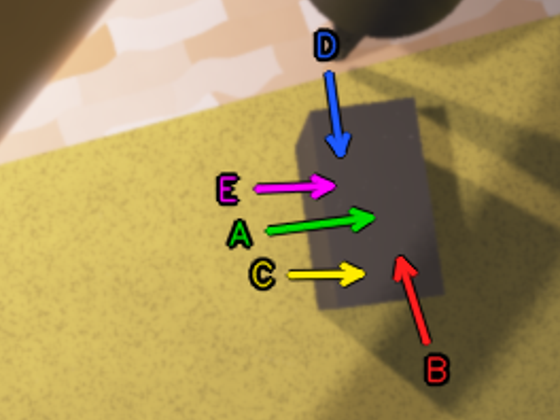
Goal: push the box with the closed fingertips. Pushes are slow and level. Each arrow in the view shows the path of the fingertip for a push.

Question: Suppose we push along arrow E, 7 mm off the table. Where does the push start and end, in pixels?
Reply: From [257, 188] to [331, 185]

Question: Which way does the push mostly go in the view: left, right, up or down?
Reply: right

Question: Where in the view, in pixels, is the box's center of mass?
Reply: [361, 213]

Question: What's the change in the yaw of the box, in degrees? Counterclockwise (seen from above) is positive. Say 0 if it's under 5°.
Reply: -25
